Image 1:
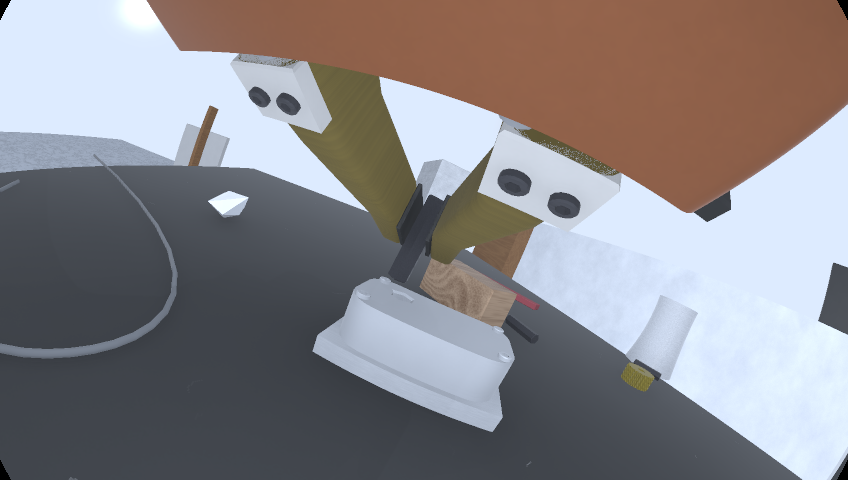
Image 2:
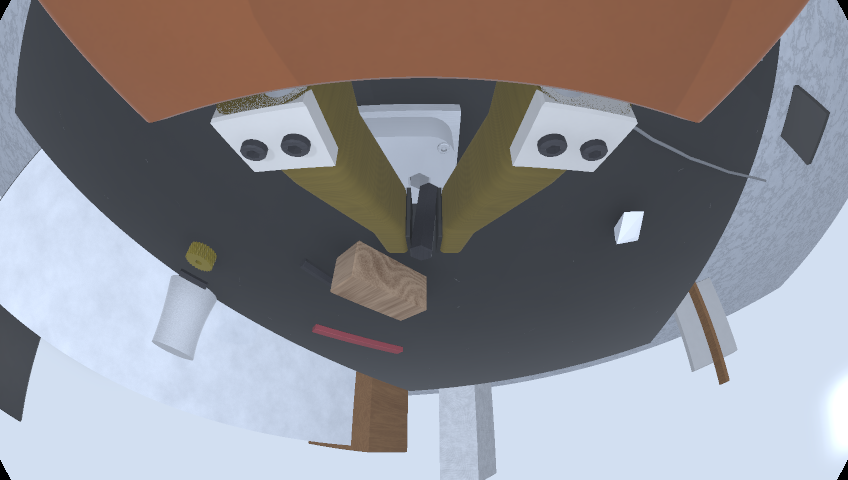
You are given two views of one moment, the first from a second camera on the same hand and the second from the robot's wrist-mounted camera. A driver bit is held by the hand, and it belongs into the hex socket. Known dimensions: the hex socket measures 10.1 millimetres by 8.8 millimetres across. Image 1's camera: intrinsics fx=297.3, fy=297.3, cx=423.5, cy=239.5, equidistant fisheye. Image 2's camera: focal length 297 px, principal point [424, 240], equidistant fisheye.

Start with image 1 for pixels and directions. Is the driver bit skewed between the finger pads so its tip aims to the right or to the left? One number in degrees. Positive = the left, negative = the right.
5

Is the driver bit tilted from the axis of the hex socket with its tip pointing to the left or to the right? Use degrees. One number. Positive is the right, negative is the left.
-5

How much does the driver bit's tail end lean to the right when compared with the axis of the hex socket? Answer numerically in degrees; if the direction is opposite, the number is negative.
5

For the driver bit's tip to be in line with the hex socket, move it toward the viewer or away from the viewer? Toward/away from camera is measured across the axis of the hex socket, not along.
Away

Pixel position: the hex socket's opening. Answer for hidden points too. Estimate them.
[401, 296]

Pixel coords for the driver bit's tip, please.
[397, 278]

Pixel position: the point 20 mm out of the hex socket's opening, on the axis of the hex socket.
[419, 253]

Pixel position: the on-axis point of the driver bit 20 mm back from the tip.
[419, 236]

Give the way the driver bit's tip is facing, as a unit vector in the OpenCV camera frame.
[-0.47, 0.88, 0.12]

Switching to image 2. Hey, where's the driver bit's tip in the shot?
[428, 189]

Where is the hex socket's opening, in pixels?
[419, 182]

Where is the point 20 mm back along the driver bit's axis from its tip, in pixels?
[425, 220]

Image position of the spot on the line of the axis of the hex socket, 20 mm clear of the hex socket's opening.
[418, 212]

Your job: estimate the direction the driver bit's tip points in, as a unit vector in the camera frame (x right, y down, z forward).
[0.09, -0.77, 0.63]

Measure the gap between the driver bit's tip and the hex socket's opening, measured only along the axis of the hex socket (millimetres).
7

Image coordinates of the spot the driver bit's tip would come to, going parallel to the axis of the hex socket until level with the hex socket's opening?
[428, 180]

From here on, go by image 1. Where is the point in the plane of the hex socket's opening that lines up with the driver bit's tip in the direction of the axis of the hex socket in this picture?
[391, 292]

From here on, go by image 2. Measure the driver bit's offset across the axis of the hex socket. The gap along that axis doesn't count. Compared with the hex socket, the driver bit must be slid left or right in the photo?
Left

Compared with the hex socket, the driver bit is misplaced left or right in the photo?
Right
